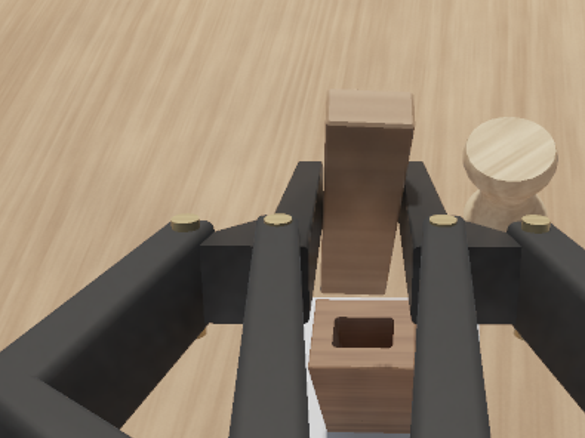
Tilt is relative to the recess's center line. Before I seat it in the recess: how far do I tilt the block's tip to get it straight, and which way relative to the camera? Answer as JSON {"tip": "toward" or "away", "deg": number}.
{"tip": "toward", "deg": 6}
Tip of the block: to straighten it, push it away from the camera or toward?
Toward
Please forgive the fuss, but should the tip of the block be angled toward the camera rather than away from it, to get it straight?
Yes
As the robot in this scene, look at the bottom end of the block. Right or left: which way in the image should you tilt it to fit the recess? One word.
right
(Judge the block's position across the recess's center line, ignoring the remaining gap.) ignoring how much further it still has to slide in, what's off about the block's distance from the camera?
it's too close
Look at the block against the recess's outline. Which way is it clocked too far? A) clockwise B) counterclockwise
B
